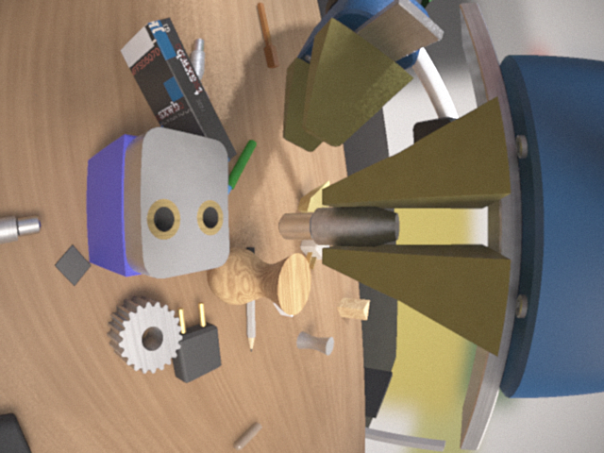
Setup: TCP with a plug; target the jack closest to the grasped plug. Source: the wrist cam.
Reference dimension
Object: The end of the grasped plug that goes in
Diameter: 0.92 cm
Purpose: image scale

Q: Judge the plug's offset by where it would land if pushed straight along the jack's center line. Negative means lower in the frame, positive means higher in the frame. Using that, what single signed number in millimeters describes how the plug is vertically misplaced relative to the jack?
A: -4 mm
